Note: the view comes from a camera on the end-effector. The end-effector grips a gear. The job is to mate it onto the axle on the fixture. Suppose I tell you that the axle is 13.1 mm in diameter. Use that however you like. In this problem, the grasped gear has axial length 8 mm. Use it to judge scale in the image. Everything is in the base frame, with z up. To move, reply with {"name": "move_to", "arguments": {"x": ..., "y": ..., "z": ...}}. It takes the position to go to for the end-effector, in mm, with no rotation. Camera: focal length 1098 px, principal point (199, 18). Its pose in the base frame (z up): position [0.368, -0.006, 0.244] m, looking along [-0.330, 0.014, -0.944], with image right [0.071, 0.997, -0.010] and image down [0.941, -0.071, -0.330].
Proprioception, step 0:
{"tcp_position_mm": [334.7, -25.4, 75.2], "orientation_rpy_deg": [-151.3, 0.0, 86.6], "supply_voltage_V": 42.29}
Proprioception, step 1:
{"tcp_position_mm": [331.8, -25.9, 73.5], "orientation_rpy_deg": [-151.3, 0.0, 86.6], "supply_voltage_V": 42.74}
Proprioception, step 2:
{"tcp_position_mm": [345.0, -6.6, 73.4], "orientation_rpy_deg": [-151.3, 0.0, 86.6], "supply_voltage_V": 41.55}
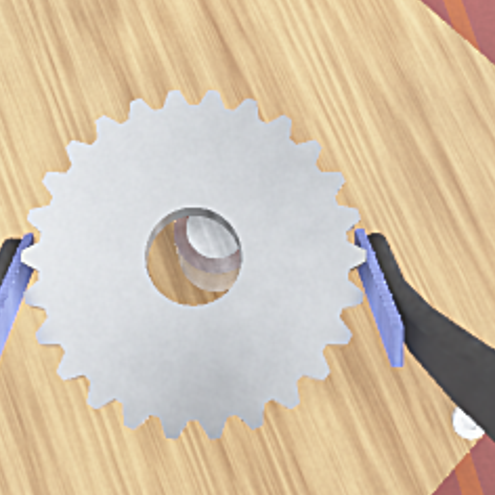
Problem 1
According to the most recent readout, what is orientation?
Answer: [-151.3, 0.0, 86.6]

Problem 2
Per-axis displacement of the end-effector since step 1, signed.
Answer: [13.2, 19.3, -0.1]
